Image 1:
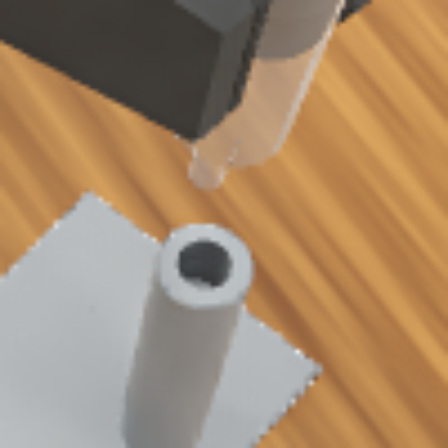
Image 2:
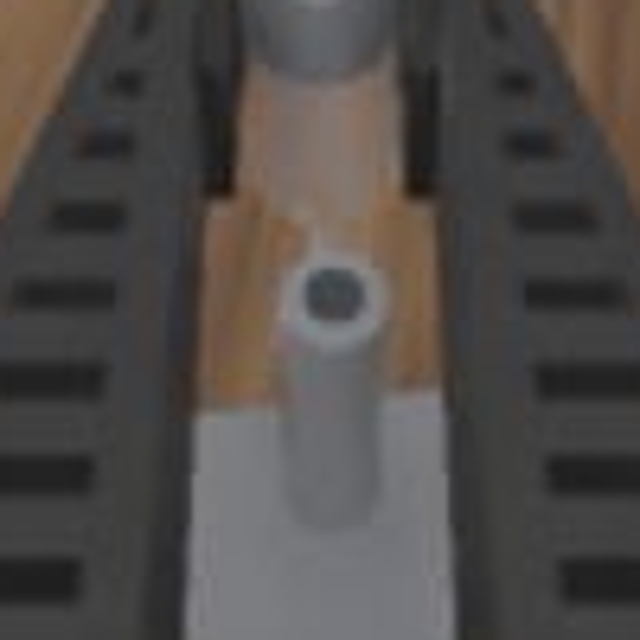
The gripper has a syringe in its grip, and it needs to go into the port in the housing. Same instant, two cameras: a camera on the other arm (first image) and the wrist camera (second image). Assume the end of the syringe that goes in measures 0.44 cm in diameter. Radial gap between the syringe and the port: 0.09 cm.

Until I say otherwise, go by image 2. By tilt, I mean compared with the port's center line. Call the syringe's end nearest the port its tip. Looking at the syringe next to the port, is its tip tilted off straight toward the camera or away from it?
Its tip is tilted off toward the camera.

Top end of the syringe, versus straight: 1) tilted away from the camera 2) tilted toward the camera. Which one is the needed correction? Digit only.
2

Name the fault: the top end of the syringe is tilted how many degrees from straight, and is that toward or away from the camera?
3 degrees away from the camera

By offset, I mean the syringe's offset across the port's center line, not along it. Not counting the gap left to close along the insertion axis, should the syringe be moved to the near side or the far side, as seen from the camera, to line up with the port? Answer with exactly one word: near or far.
far
